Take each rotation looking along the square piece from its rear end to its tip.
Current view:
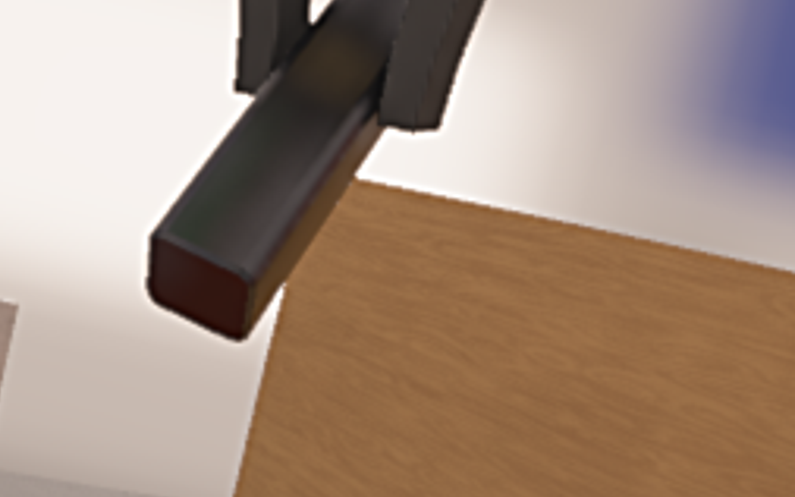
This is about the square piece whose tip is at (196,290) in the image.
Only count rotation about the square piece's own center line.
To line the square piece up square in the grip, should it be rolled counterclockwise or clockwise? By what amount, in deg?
Clockwise, 15°
